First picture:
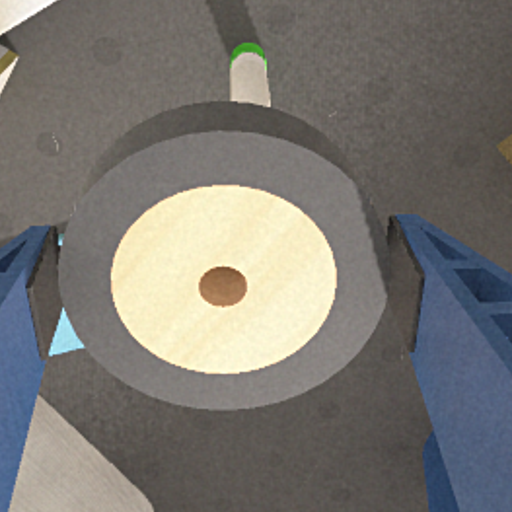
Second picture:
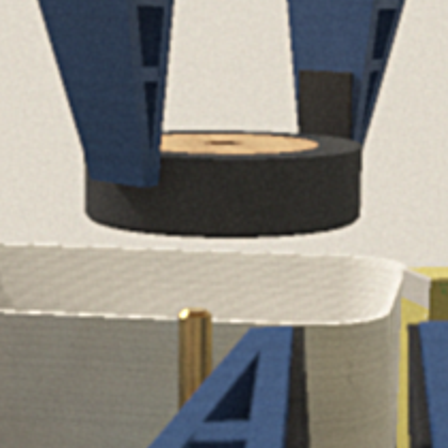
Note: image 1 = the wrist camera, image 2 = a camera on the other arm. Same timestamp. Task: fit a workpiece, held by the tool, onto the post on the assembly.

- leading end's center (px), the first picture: (221, 242)
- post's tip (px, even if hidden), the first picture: (256, 201)
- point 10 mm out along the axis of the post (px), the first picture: (257, 227)
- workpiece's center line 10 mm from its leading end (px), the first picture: (222, 274)
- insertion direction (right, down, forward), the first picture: [0.05, -0.51, 0.86]
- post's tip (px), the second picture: (195, 309)
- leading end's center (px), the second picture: (223, 216)
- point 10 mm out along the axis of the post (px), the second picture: (195, 255)
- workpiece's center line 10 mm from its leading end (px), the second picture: (223, 162)
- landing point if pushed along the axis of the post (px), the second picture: (222, 305)
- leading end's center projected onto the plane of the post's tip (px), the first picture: (223, 196)
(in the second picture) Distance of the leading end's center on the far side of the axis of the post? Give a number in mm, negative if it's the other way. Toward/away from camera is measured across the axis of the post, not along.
4
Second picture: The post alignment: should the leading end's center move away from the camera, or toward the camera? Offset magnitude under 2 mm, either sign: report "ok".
toward
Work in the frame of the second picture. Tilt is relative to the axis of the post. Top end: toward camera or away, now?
toward
